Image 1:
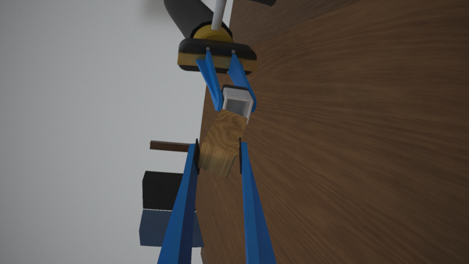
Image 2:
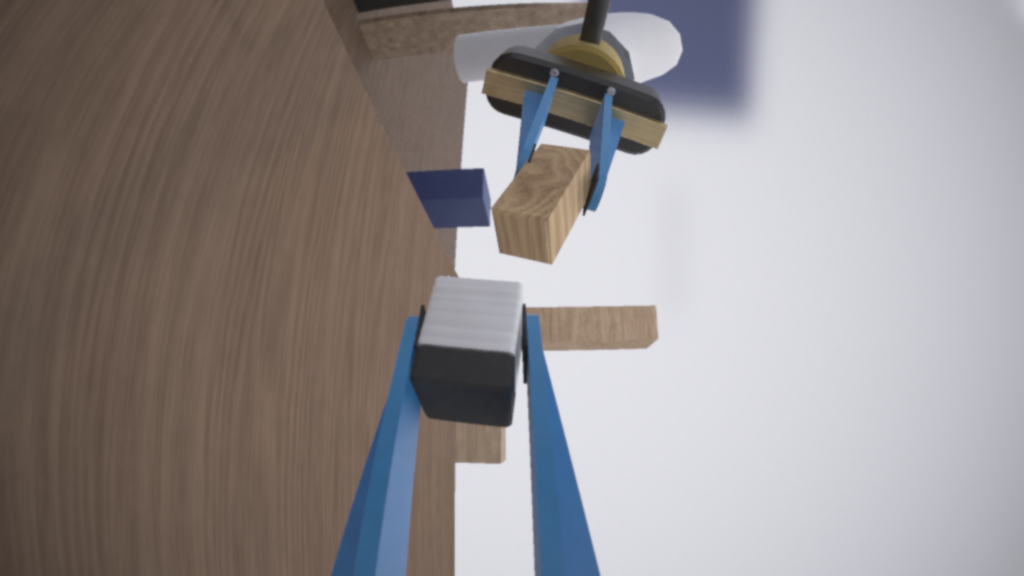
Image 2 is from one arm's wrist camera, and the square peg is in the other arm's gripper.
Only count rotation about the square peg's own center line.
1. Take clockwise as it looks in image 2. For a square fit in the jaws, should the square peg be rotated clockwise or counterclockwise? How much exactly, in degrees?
19.3° clockwise
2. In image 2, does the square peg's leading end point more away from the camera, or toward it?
toward
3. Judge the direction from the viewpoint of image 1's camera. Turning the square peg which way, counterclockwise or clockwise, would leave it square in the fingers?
counterclockwise
